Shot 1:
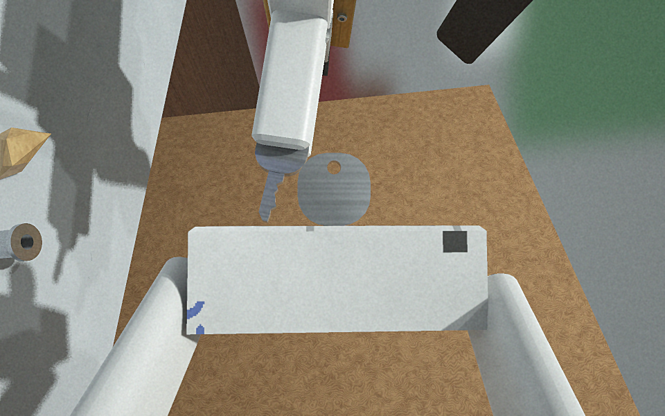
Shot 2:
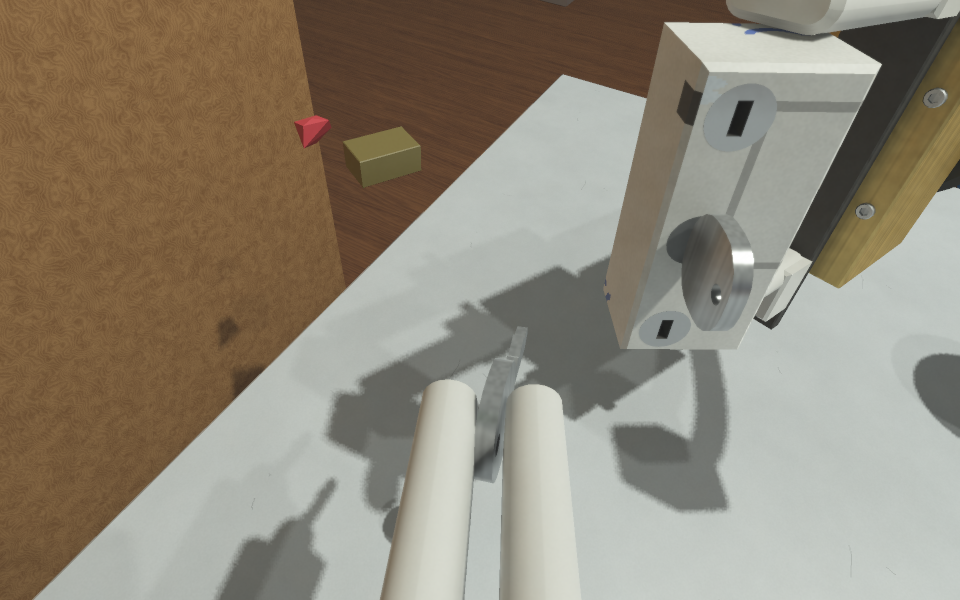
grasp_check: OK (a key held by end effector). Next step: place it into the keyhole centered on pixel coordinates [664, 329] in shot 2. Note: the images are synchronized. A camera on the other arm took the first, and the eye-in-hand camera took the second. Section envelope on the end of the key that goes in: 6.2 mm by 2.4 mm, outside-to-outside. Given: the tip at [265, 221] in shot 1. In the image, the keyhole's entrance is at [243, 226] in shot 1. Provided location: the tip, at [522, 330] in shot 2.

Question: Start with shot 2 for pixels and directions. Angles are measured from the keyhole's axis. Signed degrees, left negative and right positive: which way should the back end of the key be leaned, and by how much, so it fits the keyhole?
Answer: +10.0°
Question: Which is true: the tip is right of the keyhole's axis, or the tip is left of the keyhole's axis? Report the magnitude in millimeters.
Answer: left, 32.2 mm
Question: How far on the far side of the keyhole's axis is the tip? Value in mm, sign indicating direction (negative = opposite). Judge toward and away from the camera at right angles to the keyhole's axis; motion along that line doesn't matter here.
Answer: -12.1
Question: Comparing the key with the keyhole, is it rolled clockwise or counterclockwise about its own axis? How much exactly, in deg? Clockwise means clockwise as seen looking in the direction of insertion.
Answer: counterclockwise, 0.6 deg
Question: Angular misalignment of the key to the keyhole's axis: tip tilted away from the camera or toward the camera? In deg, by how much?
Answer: away, 15.2 deg
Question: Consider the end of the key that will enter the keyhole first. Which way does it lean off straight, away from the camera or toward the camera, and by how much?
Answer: Away from the camera, 15.2°
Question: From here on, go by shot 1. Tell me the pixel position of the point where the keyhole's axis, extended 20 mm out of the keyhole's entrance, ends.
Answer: [243, 156]
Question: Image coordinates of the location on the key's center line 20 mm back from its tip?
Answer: [276, 173]
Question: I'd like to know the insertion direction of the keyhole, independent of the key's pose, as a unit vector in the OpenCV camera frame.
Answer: [0.00, 1.00, -0.05]
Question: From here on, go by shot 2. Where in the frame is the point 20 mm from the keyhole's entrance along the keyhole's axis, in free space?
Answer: [690, 396]
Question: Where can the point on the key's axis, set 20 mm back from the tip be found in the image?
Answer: [506, 383]
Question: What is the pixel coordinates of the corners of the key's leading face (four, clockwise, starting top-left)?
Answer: [517, 326], [527, 327], [527, 334], [517, 332]
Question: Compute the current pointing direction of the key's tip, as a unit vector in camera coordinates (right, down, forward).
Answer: [0.23, -0.50, 0.84]
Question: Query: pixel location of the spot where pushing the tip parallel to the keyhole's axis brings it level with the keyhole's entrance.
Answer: [521, 325]
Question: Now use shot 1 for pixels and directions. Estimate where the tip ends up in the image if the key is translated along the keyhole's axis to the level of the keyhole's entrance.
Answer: [265, 226]
